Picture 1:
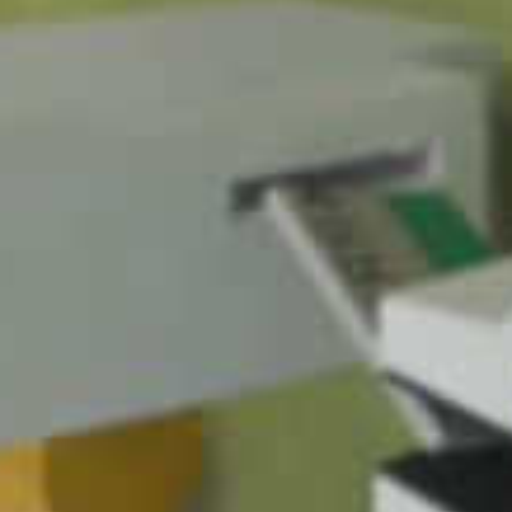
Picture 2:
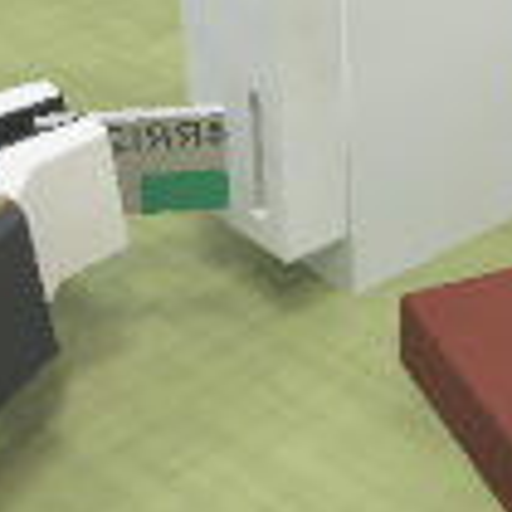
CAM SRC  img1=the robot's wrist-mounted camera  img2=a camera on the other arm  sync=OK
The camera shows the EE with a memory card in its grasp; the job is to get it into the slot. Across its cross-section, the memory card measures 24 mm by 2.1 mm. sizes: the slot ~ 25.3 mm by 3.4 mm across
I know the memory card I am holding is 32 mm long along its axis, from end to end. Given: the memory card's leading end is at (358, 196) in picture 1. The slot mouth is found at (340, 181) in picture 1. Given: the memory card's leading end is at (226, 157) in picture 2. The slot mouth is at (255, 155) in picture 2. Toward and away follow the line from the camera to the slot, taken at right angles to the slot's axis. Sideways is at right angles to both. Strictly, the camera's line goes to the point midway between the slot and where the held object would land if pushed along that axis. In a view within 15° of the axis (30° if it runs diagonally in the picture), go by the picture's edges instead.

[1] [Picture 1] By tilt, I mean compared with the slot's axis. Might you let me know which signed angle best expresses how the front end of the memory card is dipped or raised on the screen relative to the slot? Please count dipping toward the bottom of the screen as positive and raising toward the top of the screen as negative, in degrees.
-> -29°
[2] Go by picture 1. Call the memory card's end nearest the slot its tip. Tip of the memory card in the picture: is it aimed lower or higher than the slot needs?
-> higher
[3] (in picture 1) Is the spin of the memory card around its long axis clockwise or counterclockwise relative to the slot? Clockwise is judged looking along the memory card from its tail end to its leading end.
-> clockwise
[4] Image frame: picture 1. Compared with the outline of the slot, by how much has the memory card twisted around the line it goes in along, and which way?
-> Clockwise, 16°.
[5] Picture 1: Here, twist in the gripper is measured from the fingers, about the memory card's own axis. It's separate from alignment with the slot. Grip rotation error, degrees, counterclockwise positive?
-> -16°
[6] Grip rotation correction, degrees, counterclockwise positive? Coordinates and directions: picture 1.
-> +16°
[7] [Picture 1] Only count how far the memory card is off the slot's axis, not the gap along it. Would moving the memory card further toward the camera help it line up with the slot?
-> No
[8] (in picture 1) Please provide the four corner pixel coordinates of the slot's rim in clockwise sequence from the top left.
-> (234, 185), (436, 145), (437, 175), (235, 217)
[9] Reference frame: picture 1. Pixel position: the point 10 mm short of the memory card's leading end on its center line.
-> (408, 265)
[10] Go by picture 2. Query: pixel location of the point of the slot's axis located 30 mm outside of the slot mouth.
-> (112, 212)
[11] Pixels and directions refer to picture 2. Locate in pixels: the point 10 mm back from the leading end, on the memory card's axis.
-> (170, 161)
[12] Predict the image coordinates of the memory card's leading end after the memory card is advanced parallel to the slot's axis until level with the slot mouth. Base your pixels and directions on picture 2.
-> (254, 146)
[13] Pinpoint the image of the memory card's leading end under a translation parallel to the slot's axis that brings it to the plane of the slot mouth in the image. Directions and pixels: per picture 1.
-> (325, 184)
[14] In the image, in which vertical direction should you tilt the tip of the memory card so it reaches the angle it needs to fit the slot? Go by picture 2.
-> Up
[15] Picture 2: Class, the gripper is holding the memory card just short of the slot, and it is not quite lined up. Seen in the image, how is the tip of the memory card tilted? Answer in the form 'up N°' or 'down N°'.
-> down 18°
